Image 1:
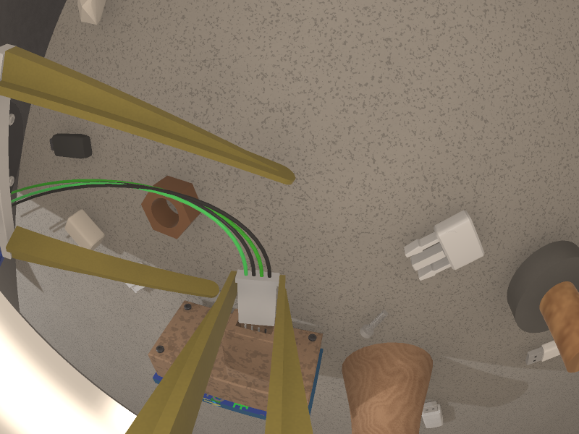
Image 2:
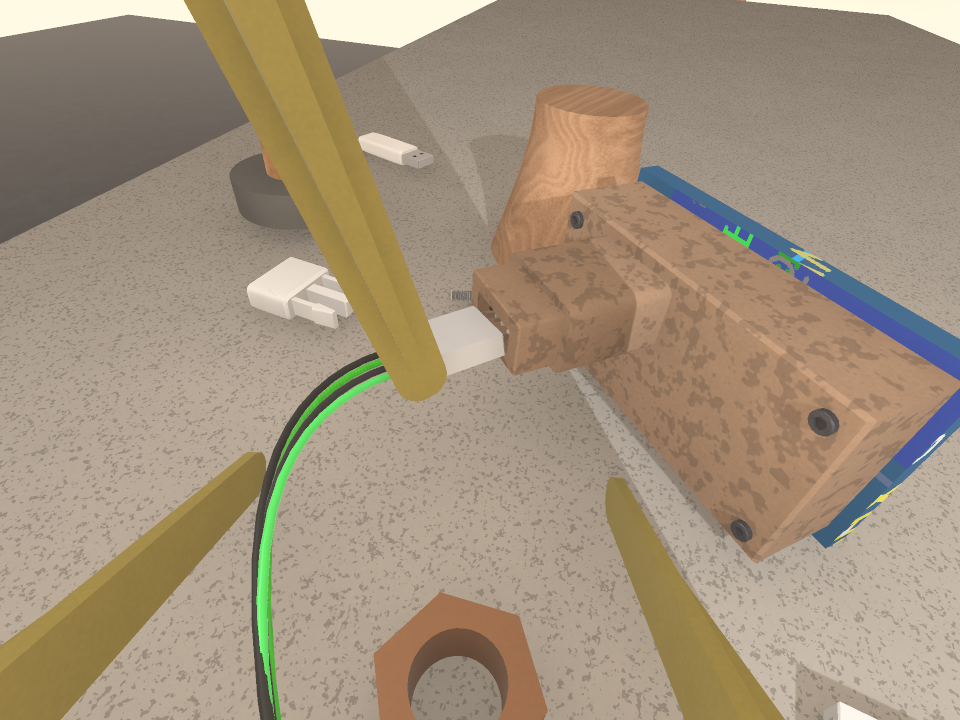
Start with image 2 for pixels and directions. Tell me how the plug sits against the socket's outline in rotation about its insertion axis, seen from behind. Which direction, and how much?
Counterclockwise, 10.9 degrees
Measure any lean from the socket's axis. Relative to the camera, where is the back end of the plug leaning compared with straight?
Away from the camera
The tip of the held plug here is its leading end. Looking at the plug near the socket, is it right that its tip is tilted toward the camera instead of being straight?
Yes
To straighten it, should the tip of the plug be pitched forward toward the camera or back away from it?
The tip should be pitched back away from the camera.
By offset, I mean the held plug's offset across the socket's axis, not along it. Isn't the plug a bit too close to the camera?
No
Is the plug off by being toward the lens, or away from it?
Away from the lens, 1.5 mm.
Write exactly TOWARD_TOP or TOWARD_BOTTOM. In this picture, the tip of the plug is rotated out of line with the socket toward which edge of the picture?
TOWARD_TOP
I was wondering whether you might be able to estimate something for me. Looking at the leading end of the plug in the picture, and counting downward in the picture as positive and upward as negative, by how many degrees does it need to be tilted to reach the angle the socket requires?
+4.7°
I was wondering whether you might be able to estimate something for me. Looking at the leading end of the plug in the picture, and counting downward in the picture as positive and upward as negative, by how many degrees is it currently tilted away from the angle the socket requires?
-4.7°
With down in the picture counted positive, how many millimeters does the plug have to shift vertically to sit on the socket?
-1.5 mm
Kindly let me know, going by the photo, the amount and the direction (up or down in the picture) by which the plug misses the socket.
Down, 1.5 mm
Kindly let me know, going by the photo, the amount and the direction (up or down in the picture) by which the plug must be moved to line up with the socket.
Up, 1.5 mm
